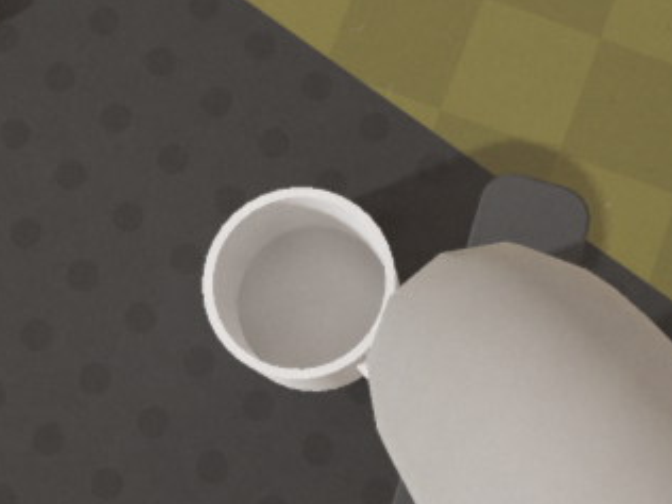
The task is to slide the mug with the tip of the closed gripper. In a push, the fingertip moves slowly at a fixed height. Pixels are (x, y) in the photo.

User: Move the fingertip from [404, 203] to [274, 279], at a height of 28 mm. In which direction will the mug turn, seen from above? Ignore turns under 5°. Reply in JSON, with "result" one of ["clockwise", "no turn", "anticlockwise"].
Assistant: {"result": "anticlockwise"}
